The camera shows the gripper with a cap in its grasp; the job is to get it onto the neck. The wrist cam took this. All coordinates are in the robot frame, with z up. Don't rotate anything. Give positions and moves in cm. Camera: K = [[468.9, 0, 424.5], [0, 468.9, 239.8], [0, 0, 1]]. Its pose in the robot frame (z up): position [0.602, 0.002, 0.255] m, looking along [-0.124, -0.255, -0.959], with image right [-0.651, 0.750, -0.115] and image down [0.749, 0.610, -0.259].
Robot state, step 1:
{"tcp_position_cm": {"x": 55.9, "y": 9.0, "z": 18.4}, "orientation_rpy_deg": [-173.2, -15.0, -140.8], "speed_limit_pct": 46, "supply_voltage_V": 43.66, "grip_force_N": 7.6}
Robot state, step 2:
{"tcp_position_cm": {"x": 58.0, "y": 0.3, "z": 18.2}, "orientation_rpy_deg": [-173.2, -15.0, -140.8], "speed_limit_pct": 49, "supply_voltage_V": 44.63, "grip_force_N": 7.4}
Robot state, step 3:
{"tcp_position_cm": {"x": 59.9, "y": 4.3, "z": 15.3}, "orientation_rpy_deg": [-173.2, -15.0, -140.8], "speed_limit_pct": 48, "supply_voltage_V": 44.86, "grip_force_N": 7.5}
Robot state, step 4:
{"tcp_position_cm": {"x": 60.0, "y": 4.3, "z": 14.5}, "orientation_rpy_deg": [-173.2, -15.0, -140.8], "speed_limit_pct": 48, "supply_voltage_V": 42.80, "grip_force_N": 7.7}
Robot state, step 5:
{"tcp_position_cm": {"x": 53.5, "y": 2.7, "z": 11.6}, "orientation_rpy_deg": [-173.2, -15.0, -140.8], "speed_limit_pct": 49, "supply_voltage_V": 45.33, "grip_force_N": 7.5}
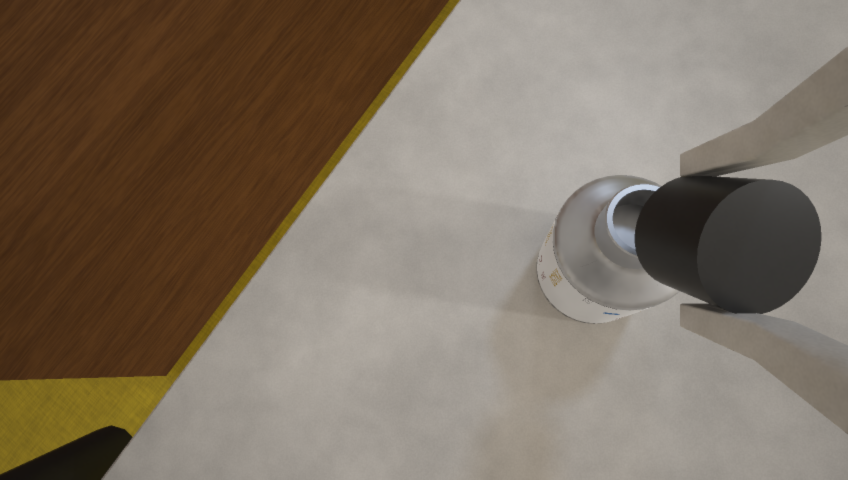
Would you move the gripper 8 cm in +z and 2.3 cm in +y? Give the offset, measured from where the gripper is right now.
{"x": 0.0, "y": 2.3, "z": 8.0}
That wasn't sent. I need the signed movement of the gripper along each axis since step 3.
{"x": -6.4, "y": -1.6, "z": -3.7}
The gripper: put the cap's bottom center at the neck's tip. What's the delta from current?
{"x": -0.7, "y": -0.9, "z": -2.3}
